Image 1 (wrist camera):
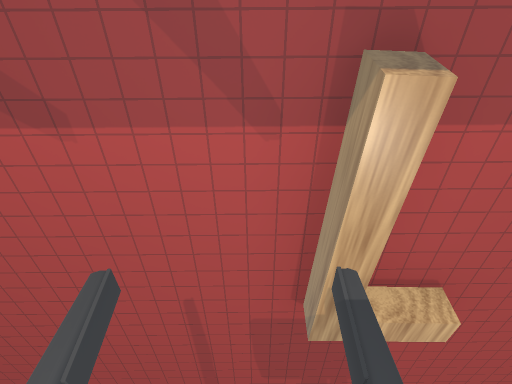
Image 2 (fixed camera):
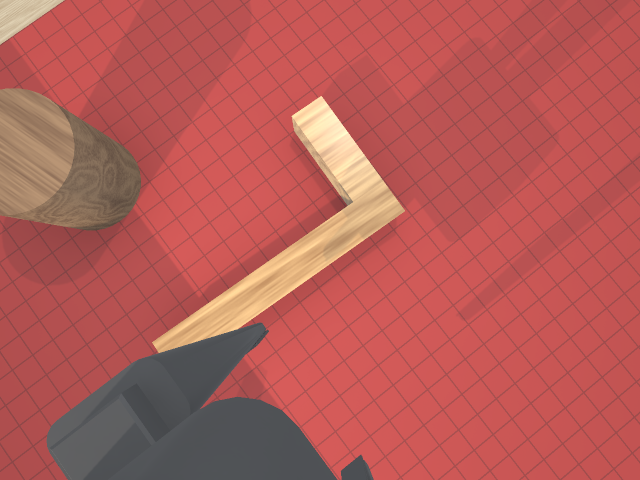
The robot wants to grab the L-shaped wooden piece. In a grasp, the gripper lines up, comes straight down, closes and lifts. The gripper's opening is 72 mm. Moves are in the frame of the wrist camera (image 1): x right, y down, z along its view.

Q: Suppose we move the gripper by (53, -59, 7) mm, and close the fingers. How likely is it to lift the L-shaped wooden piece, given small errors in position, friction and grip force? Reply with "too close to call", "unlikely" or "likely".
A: likely
